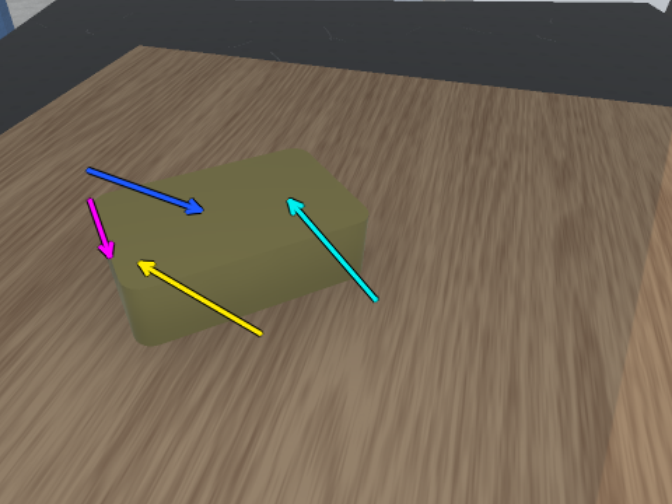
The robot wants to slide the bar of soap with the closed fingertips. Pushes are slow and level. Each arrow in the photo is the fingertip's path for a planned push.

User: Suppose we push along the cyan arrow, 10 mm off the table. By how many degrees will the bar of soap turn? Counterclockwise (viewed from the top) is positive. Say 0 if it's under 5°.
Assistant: 44
